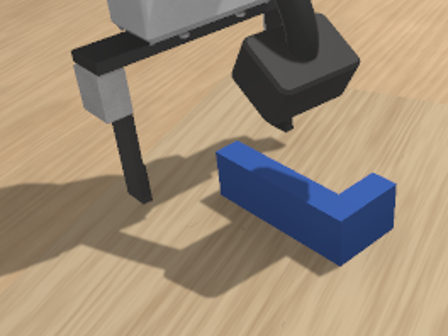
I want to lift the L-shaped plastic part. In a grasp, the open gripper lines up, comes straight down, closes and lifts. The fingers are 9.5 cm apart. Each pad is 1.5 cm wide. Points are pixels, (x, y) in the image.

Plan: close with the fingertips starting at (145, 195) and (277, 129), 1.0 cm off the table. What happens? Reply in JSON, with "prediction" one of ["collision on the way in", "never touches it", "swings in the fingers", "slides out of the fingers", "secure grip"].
{"prediction": "never touches it"}
